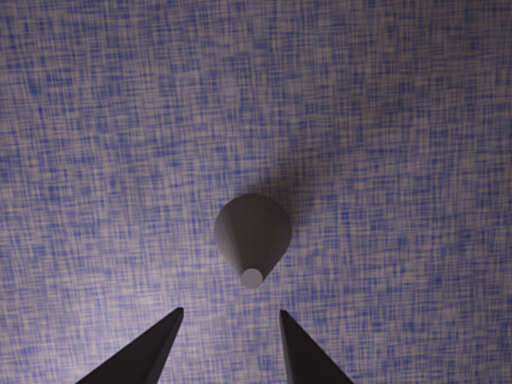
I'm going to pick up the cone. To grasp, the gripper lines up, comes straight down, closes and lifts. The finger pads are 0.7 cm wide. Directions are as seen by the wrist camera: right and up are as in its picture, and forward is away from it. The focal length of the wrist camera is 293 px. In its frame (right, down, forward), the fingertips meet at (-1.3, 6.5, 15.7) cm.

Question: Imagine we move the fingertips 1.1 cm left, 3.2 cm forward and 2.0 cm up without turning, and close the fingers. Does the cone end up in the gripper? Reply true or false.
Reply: false

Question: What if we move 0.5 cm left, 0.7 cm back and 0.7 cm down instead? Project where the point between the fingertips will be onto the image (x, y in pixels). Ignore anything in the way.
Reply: (221, 332)

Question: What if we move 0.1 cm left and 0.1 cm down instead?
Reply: (228, 316)

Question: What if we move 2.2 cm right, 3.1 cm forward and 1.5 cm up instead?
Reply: (270, 270)

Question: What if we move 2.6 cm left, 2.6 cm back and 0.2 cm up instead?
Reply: (168, 331)
